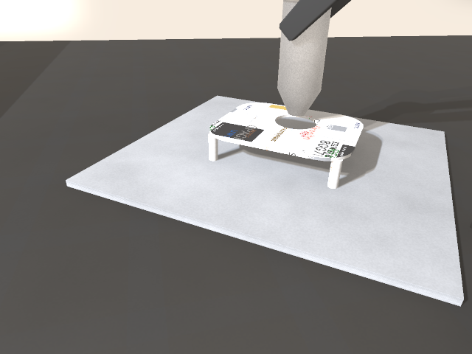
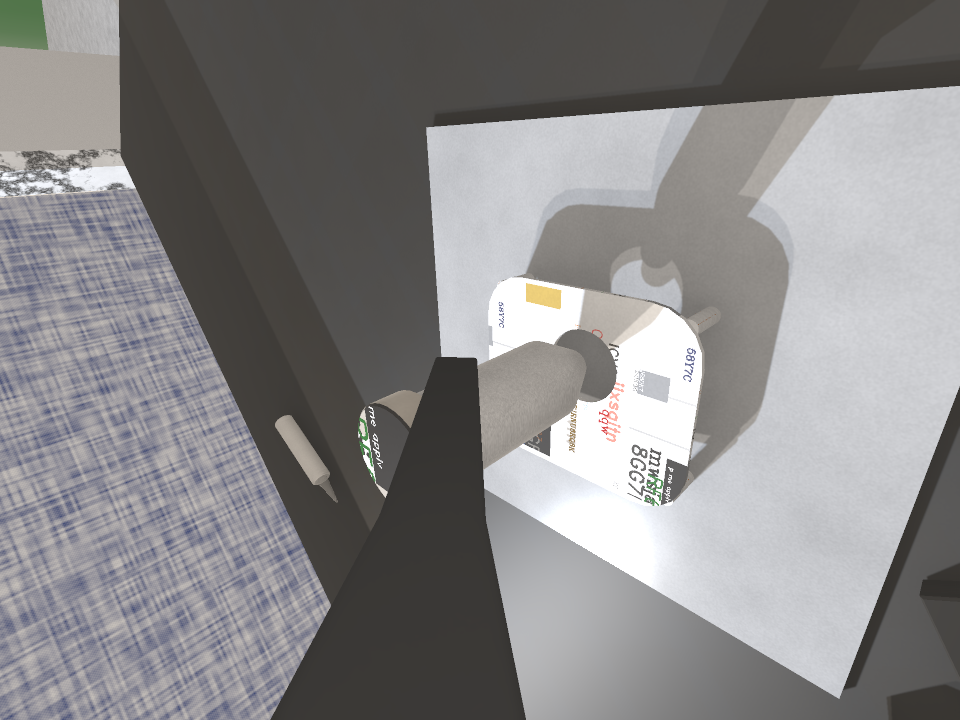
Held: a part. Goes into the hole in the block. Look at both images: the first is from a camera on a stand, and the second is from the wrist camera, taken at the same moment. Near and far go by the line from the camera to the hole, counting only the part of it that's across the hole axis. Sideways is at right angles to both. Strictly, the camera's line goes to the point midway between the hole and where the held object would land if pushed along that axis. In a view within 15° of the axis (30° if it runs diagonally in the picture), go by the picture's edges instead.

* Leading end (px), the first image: [296, 113]
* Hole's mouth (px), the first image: [296, 121]
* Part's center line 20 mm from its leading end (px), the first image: [300, 77]
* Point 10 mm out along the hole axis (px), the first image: [297, 104]
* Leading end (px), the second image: [573, 364]
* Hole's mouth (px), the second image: [582, 366]
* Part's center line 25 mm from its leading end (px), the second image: [519, 394]
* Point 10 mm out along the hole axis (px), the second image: [563, 376]
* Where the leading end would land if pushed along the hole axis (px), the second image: [580, 360]
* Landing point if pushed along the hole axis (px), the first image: [295, 120]

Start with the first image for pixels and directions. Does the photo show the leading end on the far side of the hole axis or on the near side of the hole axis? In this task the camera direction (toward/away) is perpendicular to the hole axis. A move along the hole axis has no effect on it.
Far side

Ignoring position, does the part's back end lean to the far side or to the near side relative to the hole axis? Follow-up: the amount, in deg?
1° to the near side
